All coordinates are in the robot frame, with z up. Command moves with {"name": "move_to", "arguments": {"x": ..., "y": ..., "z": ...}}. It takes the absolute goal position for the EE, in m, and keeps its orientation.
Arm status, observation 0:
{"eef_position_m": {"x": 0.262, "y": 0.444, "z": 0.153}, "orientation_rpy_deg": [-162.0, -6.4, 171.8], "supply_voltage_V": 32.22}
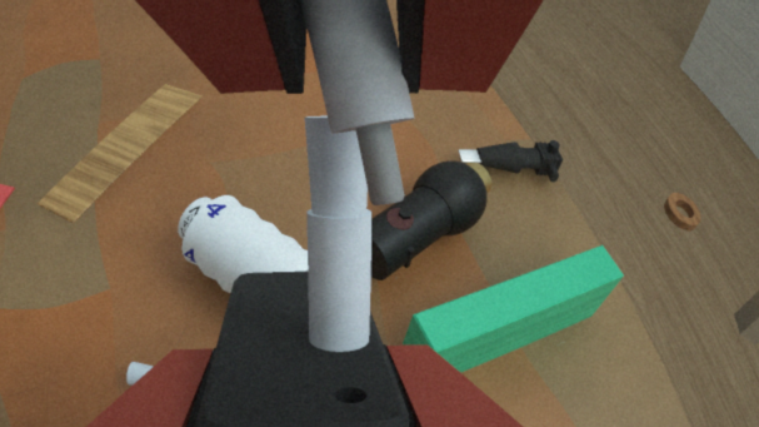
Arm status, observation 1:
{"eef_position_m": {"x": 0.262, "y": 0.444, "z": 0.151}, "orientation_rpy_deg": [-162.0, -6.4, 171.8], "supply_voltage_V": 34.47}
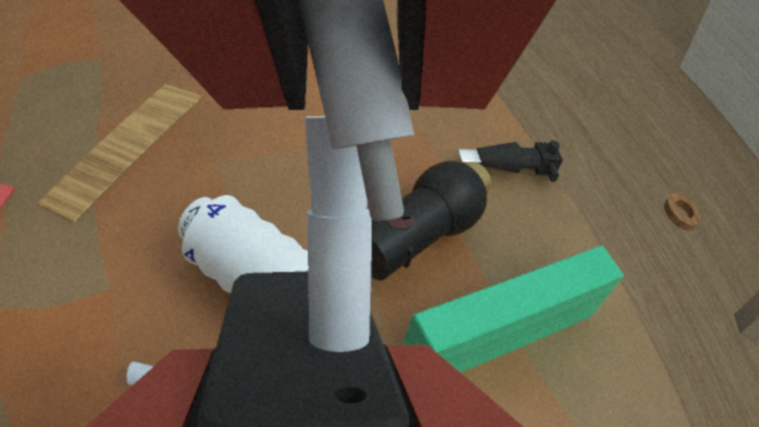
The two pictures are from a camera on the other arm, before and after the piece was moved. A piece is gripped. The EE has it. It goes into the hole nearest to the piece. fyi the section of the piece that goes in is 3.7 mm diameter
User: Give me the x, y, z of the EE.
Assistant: {"x": 0.262, "y": 0.444, "z": 0.151}
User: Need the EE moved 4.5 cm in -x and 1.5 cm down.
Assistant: {"name": "move_to", "arguments": {"x": 0.217, "y": 0.444, "z": 0.136}}
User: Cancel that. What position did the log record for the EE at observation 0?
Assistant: {"x": 0.262, "y": 0.444, "z": 0.153}
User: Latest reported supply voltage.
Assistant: 34.47 V
